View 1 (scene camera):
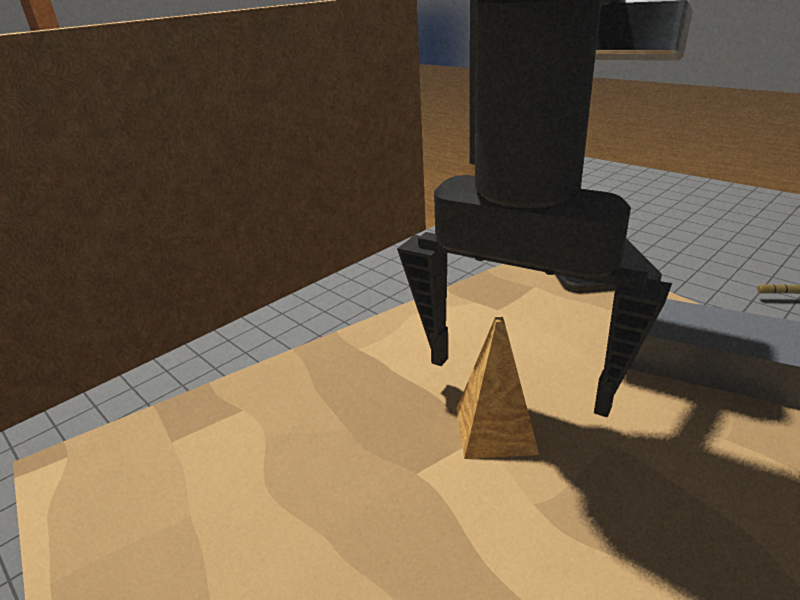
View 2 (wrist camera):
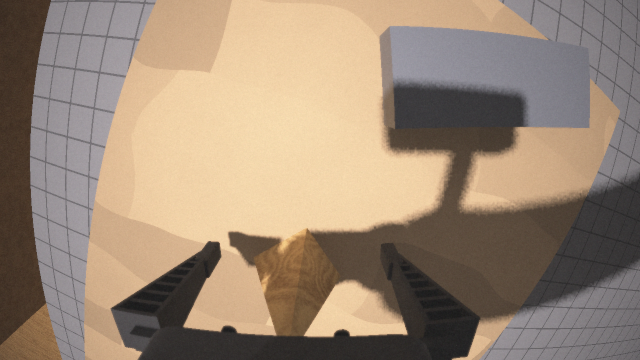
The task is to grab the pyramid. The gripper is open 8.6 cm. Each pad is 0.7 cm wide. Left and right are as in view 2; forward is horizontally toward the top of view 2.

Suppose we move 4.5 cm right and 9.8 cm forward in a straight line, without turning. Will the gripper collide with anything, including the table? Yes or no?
Yes
